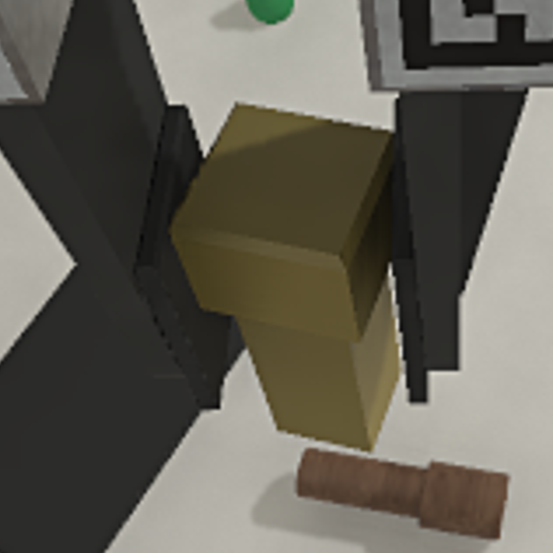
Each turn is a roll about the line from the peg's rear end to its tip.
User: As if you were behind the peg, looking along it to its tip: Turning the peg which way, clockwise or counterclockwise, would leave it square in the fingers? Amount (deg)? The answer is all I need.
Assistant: Counterclockwise, 16°
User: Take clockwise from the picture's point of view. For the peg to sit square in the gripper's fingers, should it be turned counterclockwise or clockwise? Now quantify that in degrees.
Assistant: Counterclockwise, 16°
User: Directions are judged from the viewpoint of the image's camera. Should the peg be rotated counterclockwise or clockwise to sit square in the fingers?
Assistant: Counterclockwise
